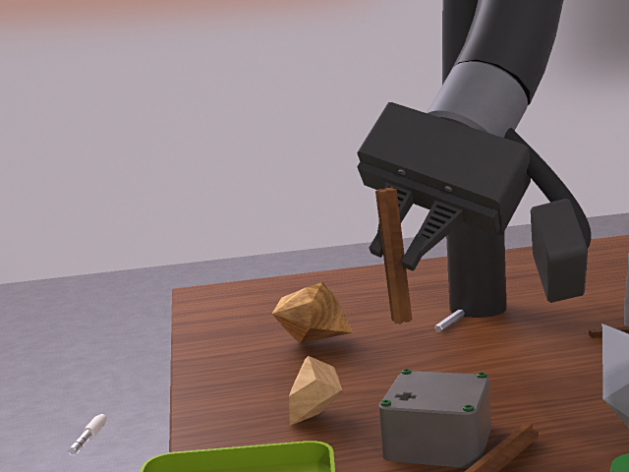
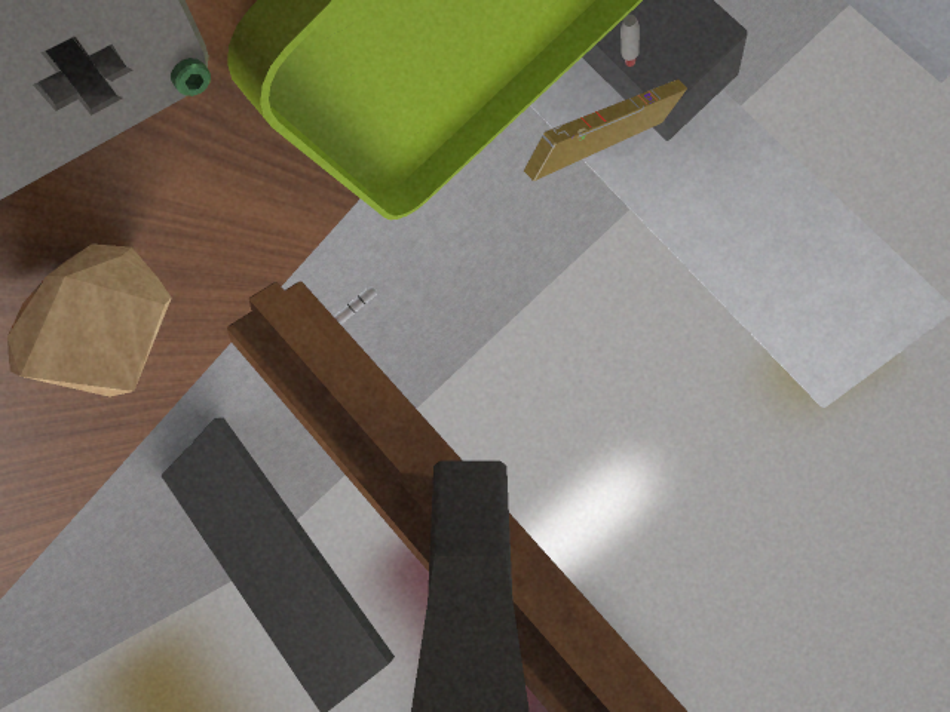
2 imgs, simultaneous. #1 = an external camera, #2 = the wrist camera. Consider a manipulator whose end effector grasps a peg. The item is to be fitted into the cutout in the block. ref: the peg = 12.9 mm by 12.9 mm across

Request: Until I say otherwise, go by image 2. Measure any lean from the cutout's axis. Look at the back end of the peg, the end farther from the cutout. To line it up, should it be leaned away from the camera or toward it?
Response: Toward it
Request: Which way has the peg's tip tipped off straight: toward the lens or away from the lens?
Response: Toward the lens, by 2°.
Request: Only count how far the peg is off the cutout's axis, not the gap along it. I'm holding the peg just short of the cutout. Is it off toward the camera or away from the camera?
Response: It's off toward the camera.
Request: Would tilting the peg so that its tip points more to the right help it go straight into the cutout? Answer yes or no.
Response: yes
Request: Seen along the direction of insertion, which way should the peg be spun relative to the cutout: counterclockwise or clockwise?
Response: It should be spun counterclockwise.
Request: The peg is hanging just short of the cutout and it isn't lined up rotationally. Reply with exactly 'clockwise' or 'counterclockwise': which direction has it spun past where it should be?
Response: clockwise
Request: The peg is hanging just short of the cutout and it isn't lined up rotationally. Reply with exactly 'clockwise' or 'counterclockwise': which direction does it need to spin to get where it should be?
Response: counterclockwise
